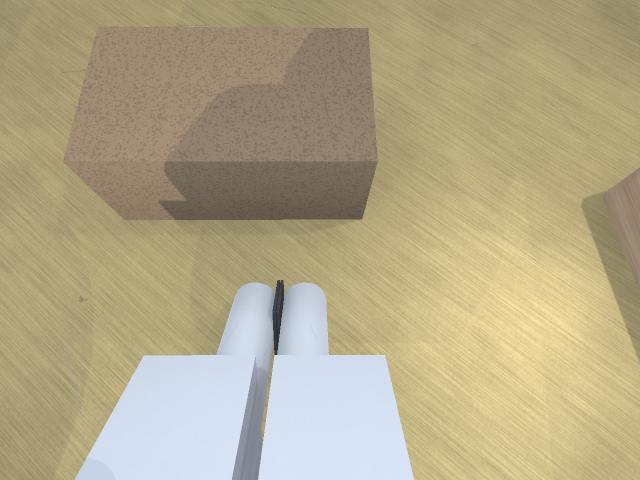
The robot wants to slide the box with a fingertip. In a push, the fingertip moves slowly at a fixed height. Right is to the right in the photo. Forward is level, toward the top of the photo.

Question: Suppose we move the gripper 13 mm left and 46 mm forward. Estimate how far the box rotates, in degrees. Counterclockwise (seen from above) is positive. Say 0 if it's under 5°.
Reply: 0

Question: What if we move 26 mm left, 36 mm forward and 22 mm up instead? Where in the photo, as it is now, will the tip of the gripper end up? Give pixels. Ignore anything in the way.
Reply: [189, 163]
